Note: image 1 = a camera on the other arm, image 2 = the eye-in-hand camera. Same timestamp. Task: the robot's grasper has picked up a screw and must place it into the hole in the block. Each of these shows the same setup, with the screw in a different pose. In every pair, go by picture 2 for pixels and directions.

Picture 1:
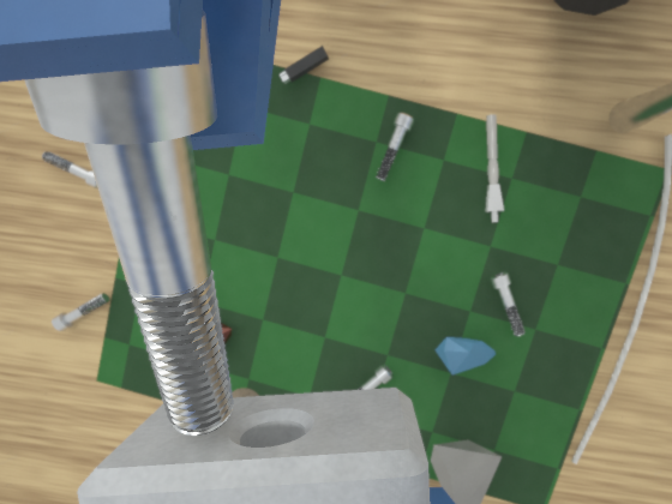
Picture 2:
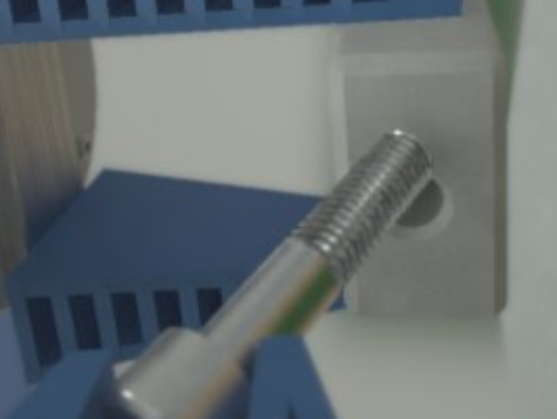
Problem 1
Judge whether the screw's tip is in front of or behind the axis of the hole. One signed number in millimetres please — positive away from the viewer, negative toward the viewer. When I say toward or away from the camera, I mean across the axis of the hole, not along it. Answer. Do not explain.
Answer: -9

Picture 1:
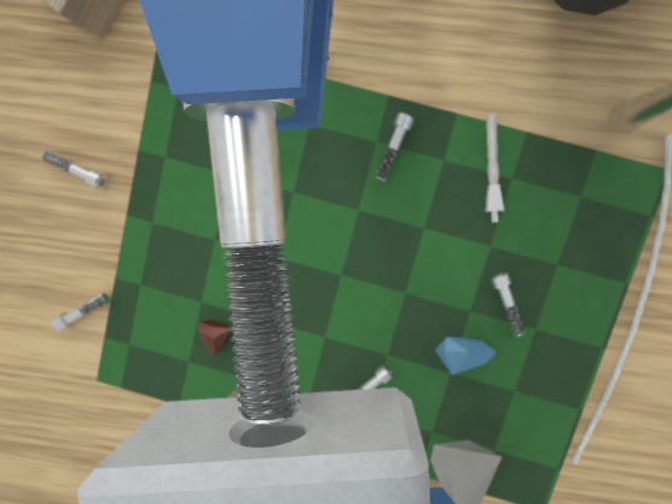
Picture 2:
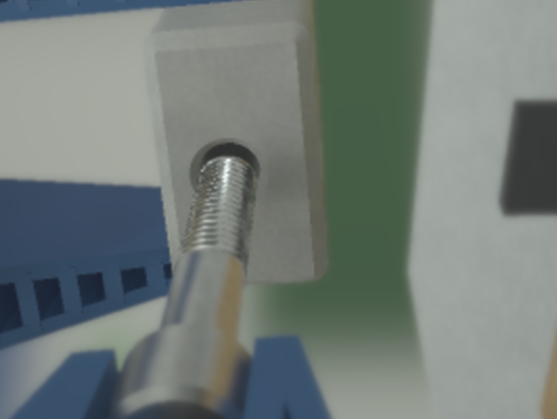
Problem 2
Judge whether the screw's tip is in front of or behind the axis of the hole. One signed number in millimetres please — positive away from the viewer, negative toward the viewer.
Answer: 0

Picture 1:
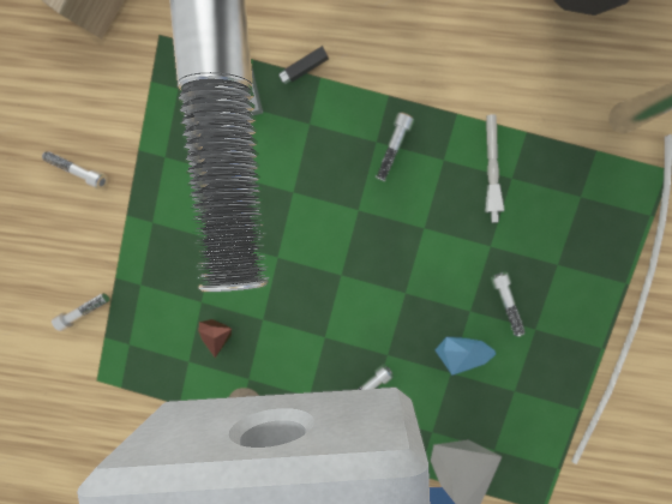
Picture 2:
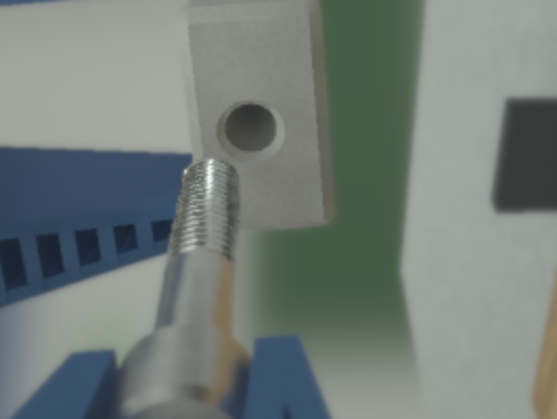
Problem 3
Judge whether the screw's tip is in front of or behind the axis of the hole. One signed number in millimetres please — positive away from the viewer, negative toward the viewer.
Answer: -1
